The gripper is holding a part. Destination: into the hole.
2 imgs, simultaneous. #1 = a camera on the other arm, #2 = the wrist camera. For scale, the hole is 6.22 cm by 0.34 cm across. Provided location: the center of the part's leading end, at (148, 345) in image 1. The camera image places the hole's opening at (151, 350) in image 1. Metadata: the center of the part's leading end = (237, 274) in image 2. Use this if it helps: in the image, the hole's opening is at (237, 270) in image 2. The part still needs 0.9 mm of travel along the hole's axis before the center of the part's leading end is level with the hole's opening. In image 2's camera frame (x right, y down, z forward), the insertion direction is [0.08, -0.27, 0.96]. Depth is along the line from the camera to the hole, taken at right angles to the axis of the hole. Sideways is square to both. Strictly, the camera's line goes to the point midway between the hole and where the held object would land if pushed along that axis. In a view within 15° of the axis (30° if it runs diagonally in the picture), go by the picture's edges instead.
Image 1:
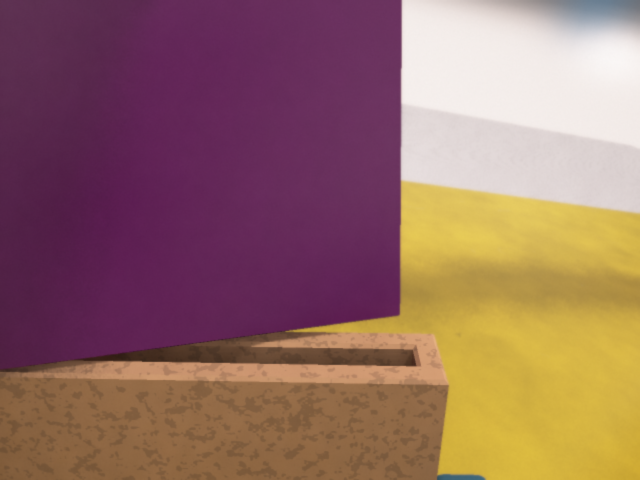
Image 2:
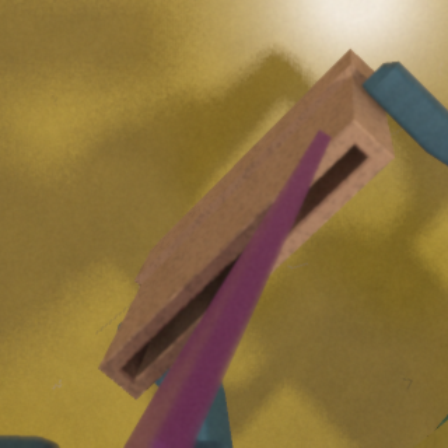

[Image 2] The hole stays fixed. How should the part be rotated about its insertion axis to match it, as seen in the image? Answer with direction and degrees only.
clockwise 13 degrees
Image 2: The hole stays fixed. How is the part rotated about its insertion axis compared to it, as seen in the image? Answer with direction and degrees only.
counterclockwise 13 degrees
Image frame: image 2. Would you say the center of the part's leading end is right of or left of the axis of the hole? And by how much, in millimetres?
0 mm
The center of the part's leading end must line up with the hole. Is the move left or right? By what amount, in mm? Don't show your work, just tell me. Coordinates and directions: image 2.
0 mm
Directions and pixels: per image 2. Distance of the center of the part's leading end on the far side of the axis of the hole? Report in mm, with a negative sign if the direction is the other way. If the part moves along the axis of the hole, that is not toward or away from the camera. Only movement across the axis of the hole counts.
0
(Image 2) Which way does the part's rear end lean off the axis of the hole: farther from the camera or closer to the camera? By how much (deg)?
0 deg
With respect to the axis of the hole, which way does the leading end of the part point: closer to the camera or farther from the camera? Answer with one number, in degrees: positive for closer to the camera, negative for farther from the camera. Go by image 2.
0
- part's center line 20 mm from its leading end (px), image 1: (121, 177)
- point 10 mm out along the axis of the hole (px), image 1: (139, 276)
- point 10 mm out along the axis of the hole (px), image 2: (229, 299)
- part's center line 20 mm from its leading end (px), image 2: (205, 332)
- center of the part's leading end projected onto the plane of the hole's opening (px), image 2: (237, 271)
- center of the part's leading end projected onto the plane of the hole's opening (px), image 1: (149, 352)
